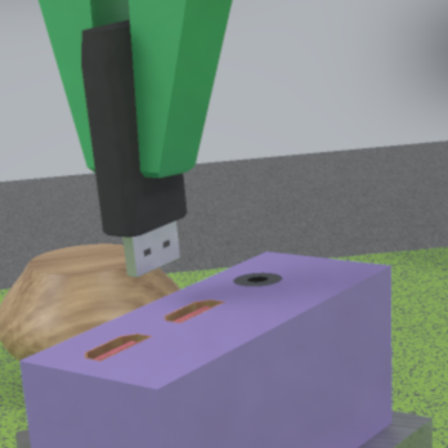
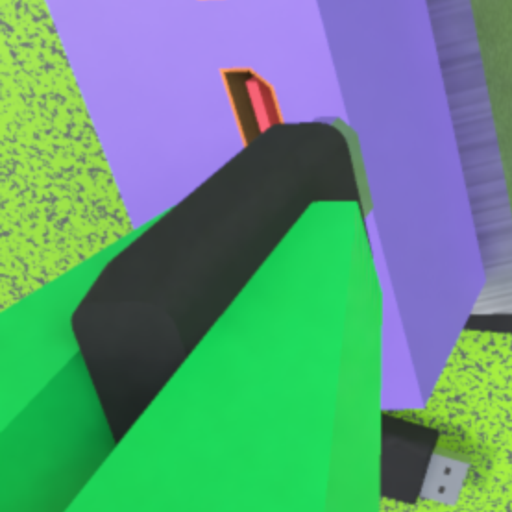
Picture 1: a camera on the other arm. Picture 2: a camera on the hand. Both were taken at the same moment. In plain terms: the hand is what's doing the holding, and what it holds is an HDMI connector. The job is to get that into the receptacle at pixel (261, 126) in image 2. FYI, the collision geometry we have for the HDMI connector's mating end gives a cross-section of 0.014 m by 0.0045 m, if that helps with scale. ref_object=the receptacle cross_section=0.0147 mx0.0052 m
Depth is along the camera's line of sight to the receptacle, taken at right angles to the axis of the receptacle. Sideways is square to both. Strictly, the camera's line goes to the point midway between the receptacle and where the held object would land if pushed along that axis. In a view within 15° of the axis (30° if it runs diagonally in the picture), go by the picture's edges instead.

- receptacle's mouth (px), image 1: (191, 310)
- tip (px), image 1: (150, 266)
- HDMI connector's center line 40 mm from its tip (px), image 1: (127, 69)
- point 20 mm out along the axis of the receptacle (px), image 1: (184, 212)
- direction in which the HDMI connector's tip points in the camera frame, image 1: [0.11, 0.91, 0.40]
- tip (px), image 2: (348, 170)
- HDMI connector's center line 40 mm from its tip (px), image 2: (194, 338)
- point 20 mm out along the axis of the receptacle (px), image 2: (186, 195)
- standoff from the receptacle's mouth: 6.9 mm
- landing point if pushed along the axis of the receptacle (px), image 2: (366, 148)
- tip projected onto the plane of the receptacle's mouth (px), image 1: (153, 298)

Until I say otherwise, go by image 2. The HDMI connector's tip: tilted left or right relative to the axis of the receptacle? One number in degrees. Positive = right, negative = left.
1

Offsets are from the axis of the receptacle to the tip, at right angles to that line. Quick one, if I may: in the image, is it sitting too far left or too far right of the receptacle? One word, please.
right

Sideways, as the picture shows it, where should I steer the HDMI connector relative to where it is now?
Further left

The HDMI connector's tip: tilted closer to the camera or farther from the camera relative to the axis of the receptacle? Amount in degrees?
farther, 2°

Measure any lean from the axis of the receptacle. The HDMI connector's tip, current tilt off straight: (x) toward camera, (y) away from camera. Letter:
y
